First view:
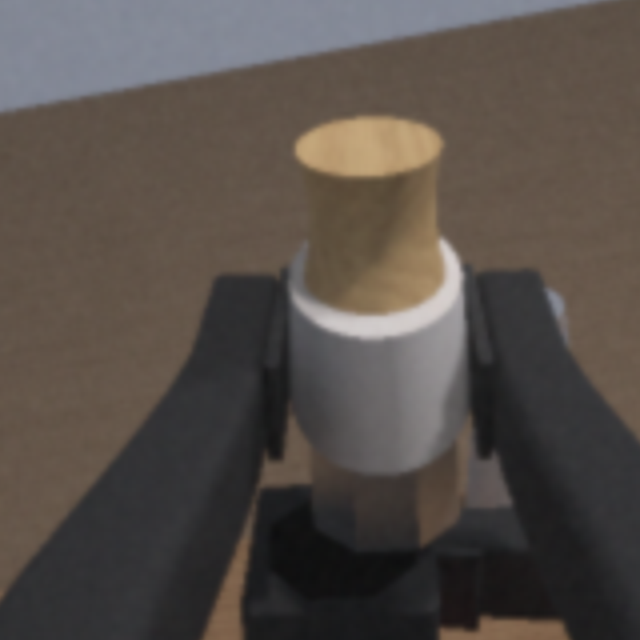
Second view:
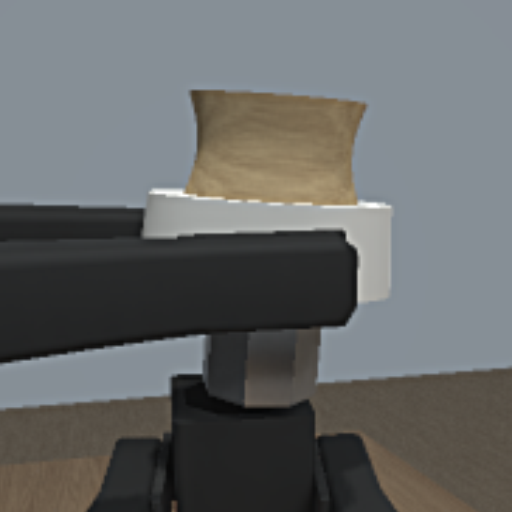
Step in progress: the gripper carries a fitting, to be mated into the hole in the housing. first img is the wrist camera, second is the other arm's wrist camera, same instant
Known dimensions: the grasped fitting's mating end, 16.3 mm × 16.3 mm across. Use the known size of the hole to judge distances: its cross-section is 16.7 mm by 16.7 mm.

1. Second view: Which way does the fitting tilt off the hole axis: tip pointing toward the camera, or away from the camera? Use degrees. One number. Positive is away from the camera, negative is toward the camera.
-2.1

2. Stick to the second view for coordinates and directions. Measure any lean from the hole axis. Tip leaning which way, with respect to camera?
Toward the camera.

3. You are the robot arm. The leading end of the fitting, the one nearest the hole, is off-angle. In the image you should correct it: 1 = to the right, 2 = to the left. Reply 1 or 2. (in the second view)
1

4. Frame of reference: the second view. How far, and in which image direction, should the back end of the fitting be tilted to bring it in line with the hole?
4.8° to the left

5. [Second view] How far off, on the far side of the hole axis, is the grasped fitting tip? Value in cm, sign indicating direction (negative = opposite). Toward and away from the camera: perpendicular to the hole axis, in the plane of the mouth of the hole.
-0.47
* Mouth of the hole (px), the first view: (342, 543)
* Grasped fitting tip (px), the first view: (385, 509)
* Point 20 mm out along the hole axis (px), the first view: (337, 384)
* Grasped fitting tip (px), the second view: (257, 388)
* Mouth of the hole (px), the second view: (237, 393)
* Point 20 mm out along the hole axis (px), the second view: (235, 269)
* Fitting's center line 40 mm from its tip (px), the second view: (277, 119)
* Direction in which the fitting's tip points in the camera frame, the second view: [-0.07, 0.98, 0.16]
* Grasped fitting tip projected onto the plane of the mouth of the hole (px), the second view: (257, 404)
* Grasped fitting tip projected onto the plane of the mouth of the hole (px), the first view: (386, 528)

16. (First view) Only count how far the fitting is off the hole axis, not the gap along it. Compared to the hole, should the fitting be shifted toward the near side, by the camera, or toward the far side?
Toward the near side, 2.4 mm.

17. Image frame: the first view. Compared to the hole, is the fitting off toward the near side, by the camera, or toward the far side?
Toward the far side, 2.4 mm.

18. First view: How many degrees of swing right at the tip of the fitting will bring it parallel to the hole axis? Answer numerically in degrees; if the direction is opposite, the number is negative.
-1.4
